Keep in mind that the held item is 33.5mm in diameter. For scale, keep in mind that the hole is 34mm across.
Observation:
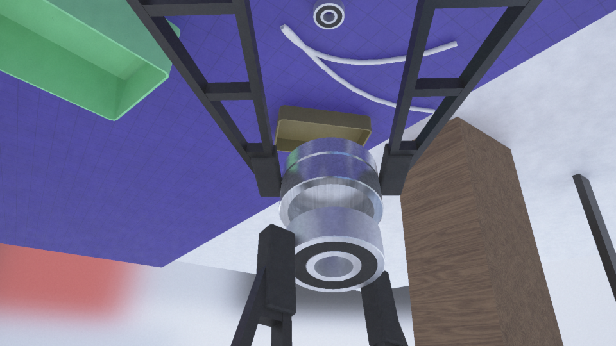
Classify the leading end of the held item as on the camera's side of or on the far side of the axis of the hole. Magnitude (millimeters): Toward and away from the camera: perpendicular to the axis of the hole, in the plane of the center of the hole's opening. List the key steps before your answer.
Leading end at (332, 238), hole at (330, 214)
Gap along the axis ≈ 16.3 mm
Pushed straight in, it lands at (331, 202)
Its miss has a component of 11.2 px towards the camera
Scale that way ≈ 1.68 px/mm
Offset = 11.2 / 1.68 = 6.7 mm
Final answer: camera's side, 6.7 mm
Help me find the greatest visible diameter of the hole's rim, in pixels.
86 px
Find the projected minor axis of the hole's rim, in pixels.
55 px
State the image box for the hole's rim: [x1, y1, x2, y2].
[287, 184, 374, 239]
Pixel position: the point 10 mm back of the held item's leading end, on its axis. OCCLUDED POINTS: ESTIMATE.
(333, 262)
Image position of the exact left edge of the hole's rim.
(288, 215)
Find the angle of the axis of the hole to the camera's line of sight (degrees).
50°
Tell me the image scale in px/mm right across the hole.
2.5
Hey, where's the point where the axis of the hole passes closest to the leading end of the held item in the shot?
(331, 248)
